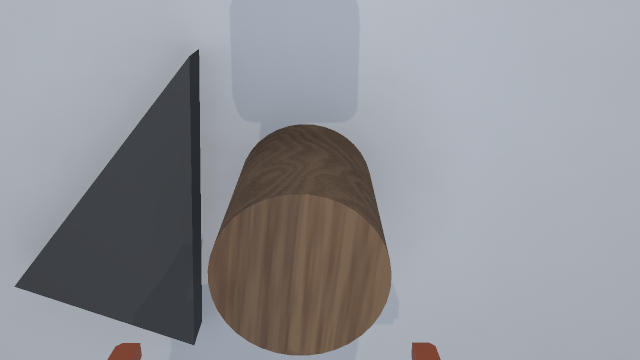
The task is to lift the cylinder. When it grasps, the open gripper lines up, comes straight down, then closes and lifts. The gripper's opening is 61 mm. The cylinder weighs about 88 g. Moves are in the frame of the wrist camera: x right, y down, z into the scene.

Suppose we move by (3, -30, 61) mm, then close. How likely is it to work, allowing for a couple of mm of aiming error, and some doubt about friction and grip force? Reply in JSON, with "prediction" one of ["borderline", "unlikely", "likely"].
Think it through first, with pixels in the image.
Open fingertips: (207, 205) and (393, 205)
Their height above the table: 37 mm
Way in: clear.
The fingers overlap it by 34 mm from their tips.
Width at the pads: 49 mm
Once gripped, the pads press on it about 10° from head-on.
Weight: about 88 g
Center of mass: (303, 225), 8 mm horizontally from the middle of where it's gripped
The pads can hold that.
Answer: {"prediction": "likely"}

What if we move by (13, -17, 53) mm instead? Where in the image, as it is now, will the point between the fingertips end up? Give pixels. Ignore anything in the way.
(330, 245)

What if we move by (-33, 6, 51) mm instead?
(181, 320)
